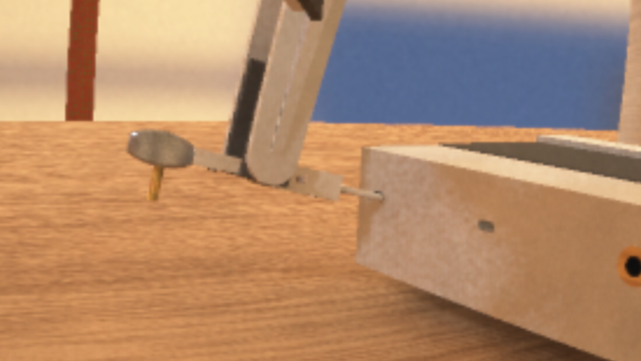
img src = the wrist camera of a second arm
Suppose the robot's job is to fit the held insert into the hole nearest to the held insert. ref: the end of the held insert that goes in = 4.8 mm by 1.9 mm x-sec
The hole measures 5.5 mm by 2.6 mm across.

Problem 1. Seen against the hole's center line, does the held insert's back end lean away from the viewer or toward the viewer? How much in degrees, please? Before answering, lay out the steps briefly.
If it were straight, the held insert would be seen about 53° from end-on
It's seen about 69° from end-on
Its back end leans 69 - 53 = 16° away from the viewer, so its tip points toward the viewer
So: away, 16 degrees
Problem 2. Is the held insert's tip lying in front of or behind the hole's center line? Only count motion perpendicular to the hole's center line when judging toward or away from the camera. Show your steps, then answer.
Tip at [379, 197], hole at [377, 195]
Gap along the axis ≈ 0.8 mm
Pushed straight in, it lands at [382, 197]
Its miss has a component of 4.1 px toward the viewer
Scale that way ≈ 2.19 px/mm
Offset = 4.1 / 2.19 = 1.9 mm
So: in front
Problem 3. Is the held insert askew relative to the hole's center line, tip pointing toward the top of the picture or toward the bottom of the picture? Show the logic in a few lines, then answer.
Tip at [379, 197]
50 mm back along its center line: [201, 158]
If it were straight, that would be at [213, 210]
The difference has a component of 54.3 px toward the top of the picture
At about 4.1 px/mm, that's 54.3 / 4.1 = 13.2 mm
Its back end leans asin(13.2 / 50) = 15° that way, so its tip points toward the bottom of the picture
So: down
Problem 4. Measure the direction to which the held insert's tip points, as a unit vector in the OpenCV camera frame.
[0.85, 0.20, 0.49]
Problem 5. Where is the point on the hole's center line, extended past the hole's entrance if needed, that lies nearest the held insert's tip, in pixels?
[375, 196]
